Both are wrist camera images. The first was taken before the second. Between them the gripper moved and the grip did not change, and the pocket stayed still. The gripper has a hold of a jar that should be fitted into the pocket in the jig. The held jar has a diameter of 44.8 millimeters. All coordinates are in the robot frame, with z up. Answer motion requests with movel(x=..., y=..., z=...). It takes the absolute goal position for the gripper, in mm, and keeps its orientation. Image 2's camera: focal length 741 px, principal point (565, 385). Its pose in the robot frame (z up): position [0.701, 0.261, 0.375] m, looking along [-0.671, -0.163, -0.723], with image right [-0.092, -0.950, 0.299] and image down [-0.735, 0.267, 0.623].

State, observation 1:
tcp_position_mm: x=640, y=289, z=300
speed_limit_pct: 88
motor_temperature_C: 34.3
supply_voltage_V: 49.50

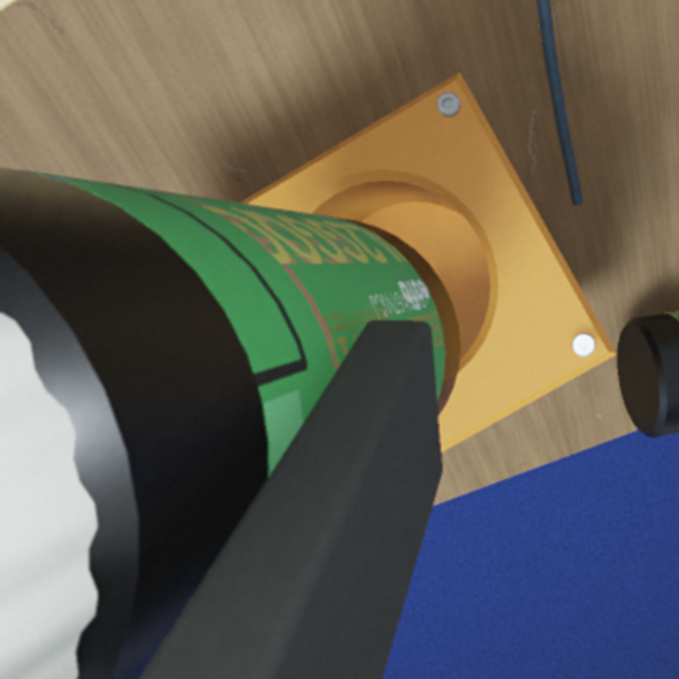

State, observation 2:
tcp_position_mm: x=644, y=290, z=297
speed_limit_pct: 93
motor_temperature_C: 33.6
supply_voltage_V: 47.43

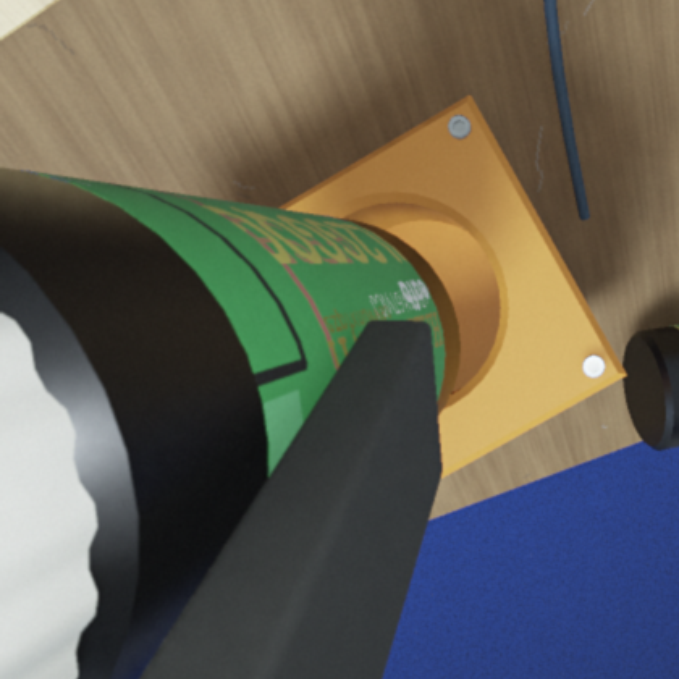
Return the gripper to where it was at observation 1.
movel(x=640, y=289, z=300)
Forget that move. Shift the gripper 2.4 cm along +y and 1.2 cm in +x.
movel(x=656, y=314, z=297)
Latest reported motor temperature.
33.6 C
